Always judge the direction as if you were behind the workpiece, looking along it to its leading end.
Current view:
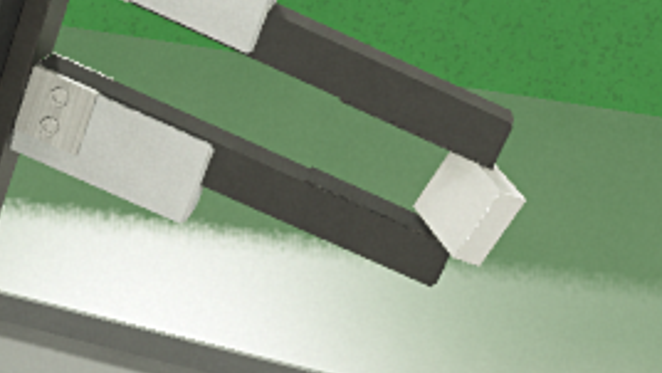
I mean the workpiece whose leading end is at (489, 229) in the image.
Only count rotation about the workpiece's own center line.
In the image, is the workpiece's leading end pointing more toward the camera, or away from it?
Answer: toward
